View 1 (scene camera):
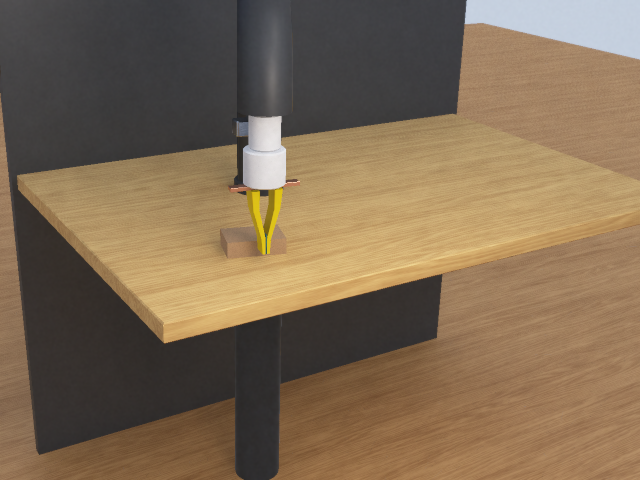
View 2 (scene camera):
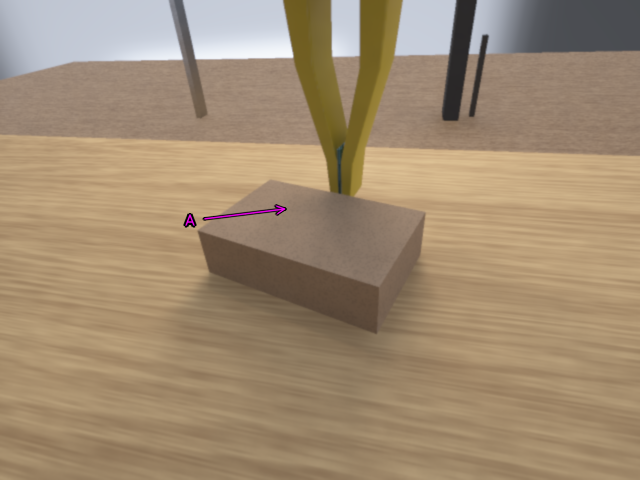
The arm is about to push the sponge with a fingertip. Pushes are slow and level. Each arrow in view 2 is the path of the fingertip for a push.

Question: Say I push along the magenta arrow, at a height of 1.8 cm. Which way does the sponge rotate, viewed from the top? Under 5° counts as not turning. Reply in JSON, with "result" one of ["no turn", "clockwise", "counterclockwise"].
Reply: {"result": "clockwise"}
